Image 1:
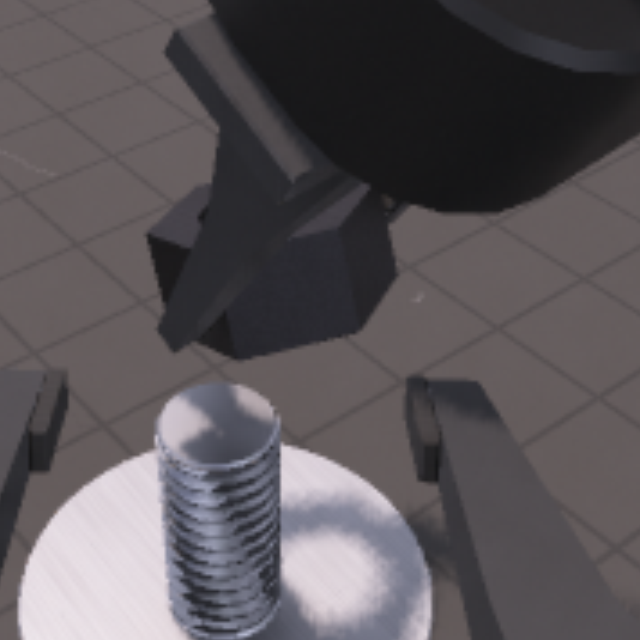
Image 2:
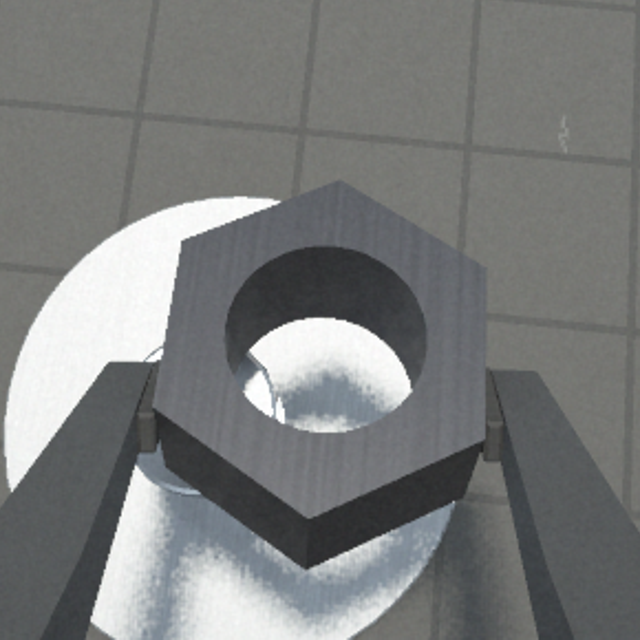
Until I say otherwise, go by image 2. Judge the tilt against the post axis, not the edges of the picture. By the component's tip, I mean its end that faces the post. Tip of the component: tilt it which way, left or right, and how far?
2° to the right
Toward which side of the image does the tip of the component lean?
Left
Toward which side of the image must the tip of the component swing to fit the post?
Right
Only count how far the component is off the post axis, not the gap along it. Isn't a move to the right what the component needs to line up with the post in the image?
No
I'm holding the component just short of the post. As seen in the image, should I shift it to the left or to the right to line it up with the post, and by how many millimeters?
To the left, 18 mm
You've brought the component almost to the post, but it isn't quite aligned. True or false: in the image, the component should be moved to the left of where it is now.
True
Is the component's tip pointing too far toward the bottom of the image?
Yes
